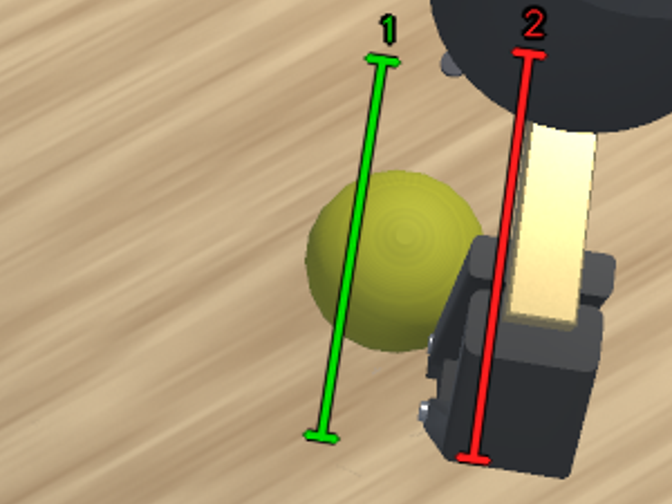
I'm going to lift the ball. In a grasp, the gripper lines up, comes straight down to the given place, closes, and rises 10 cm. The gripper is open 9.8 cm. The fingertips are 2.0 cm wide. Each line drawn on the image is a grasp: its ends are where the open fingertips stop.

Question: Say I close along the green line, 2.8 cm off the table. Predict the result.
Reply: It's held firmly, and lifts cleanly.
